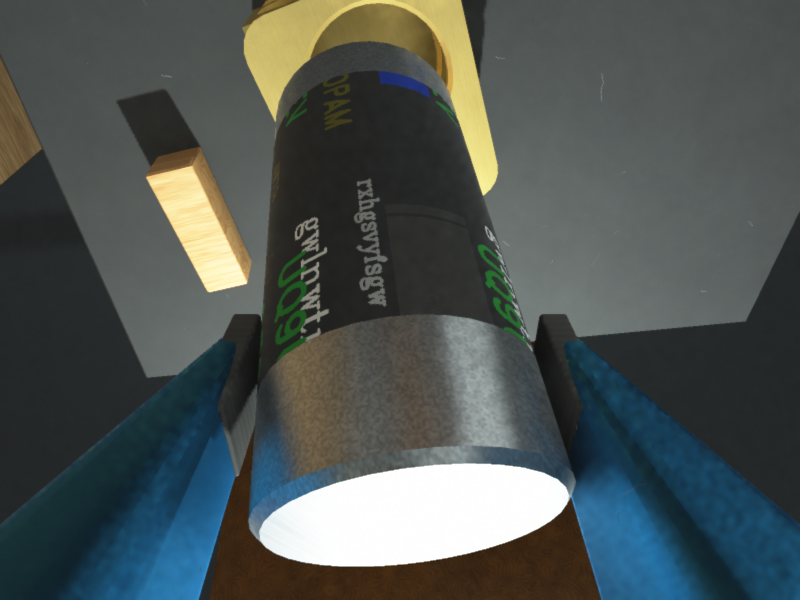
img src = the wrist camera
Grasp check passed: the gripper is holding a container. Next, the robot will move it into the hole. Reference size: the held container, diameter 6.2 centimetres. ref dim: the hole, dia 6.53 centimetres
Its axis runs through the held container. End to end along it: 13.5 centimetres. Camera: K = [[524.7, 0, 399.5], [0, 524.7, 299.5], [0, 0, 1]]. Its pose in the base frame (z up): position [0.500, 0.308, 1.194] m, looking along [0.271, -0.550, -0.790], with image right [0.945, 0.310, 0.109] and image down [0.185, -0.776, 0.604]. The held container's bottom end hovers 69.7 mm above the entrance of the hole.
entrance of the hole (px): (379, 83)
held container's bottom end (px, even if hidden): (366, 127)
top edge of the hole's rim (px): (377, 3)
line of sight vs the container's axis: 33°
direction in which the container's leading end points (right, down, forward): [-0.11, -0.77, 0.63]
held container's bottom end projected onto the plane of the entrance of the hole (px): (357, 75)
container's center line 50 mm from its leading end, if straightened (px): (377, 190)
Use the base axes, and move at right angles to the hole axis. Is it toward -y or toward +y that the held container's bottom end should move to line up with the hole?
-y
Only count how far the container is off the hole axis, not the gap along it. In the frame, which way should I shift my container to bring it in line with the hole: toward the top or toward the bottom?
bottom
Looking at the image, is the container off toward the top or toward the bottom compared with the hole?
It's off toward the top of the image.
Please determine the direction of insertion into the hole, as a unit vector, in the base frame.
[0.00, 0.00, -1.00]
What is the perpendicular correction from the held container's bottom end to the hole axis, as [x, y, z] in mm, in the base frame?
[10.6, -0.8, 0.0]
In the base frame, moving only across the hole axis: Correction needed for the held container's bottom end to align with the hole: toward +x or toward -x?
+x
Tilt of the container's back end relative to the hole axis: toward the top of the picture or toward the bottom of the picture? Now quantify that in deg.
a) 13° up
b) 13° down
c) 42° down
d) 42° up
b
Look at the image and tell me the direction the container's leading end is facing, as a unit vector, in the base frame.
[-0.08, 0.22, -0.97]
